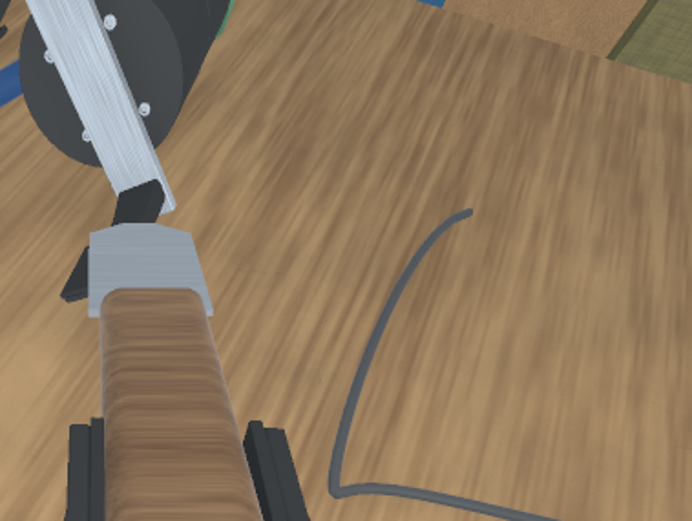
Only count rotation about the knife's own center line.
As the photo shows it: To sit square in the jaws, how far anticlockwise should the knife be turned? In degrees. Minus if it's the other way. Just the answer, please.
-1

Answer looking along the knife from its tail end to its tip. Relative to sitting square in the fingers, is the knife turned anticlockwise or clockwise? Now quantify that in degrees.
anticlockwise, 1°
